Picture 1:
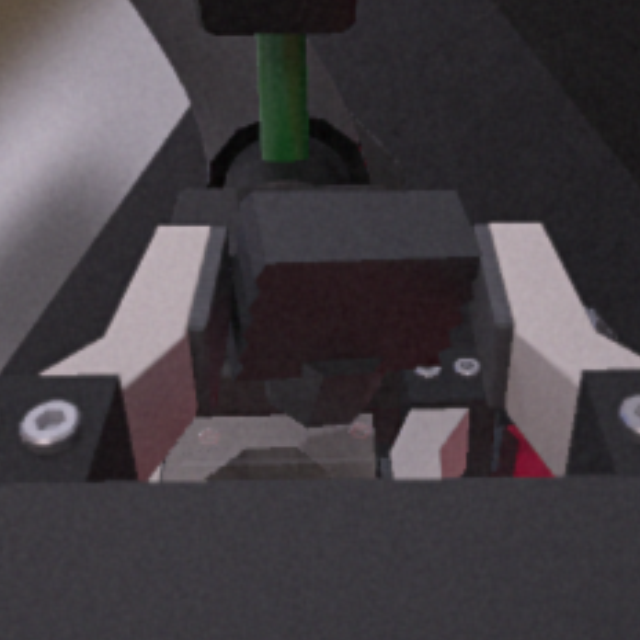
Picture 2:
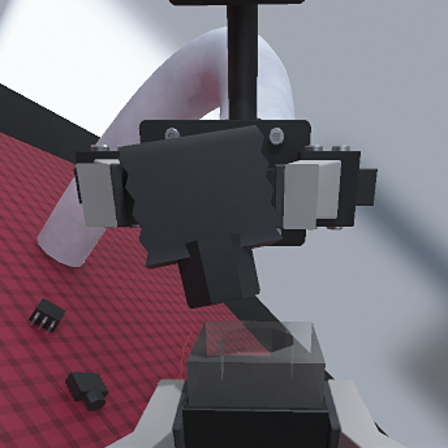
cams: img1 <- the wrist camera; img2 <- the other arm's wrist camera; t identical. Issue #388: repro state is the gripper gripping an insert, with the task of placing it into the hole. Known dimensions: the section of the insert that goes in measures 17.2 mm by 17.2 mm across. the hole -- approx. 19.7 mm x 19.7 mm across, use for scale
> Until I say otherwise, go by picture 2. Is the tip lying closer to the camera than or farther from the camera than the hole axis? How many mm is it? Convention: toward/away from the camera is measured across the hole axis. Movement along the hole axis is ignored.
10.7 mm closer
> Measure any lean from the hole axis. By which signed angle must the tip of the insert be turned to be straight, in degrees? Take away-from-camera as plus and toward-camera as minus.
+12°
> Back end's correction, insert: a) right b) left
a
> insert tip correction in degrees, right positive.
-11
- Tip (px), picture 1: x=317, y=380
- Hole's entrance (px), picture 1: x=267, y=498
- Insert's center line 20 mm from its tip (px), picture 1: x=343, y=299
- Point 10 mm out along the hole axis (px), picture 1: x=264, y=453
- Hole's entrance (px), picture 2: x=257, y=339
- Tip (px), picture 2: x=223, y=301
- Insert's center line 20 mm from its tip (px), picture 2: x=205, y=215
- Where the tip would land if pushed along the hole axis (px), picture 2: x=225, y=353
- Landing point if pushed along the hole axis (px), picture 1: x=319, y=440
